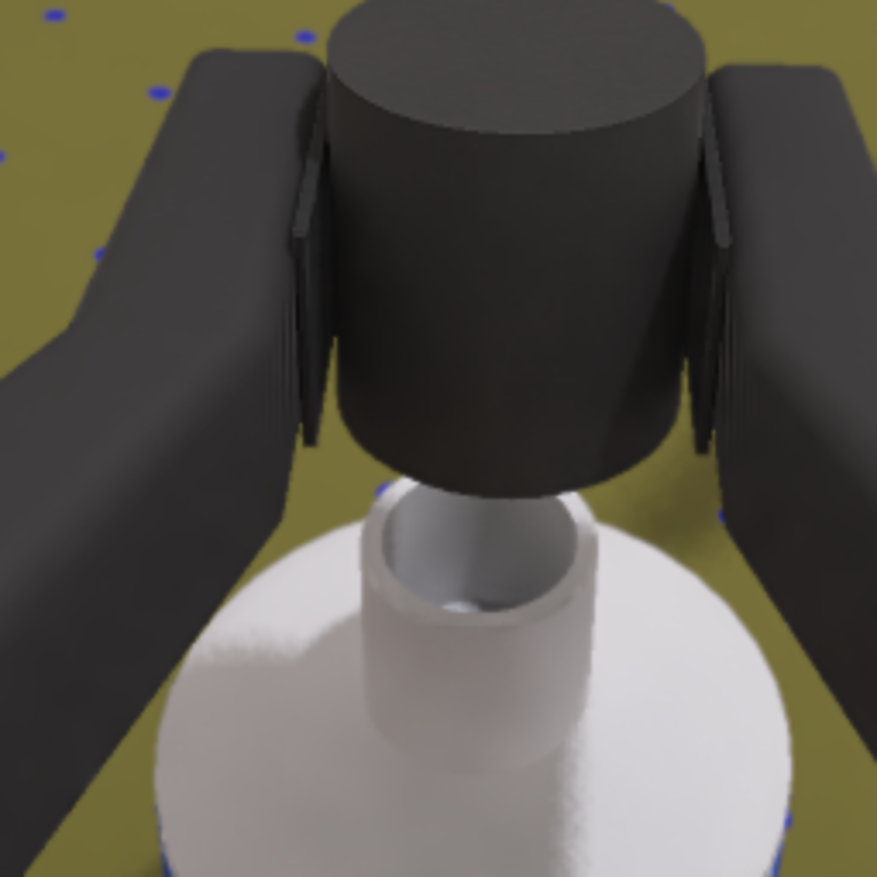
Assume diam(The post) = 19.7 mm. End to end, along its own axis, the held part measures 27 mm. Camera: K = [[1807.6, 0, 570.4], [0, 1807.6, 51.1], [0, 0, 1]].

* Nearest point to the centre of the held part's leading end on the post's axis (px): (484, 297)
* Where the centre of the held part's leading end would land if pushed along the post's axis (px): (502, 636)
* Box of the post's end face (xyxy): [360, 453, 599, 630]
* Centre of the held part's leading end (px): (509, 389)

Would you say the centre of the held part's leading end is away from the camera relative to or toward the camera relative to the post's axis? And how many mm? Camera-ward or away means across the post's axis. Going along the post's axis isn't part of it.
Toward, 10 mm
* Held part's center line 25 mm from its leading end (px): (516, 71)
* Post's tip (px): (479, 537)

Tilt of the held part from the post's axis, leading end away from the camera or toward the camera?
Toward

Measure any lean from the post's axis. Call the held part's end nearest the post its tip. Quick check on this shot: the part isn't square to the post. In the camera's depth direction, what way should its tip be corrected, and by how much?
Away from the camera, 4.9°
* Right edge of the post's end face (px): (599, 538)
